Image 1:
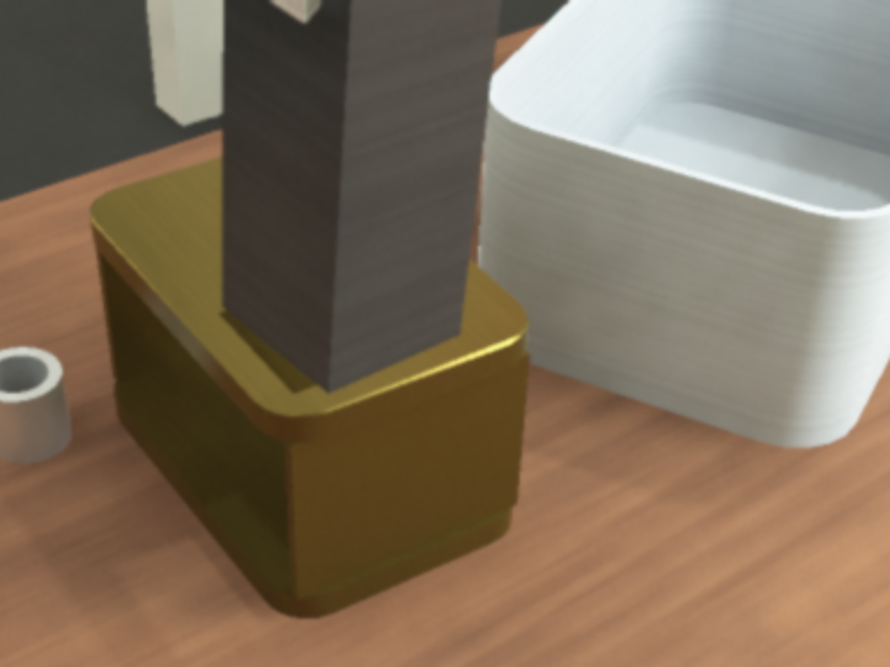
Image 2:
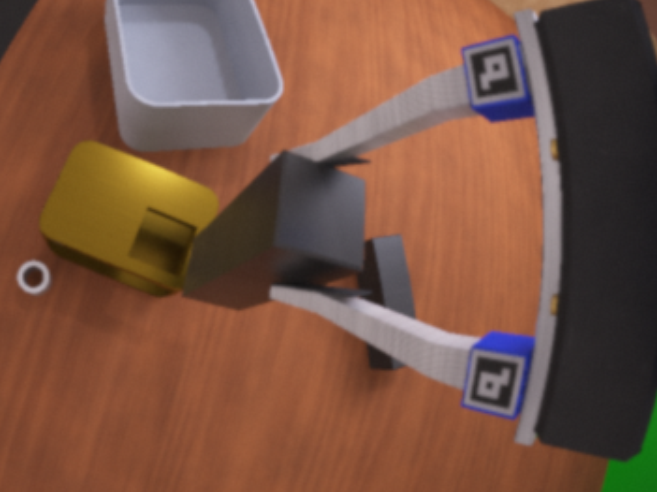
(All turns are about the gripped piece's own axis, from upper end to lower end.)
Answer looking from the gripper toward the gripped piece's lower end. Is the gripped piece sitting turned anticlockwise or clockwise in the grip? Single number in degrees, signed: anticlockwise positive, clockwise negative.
-16
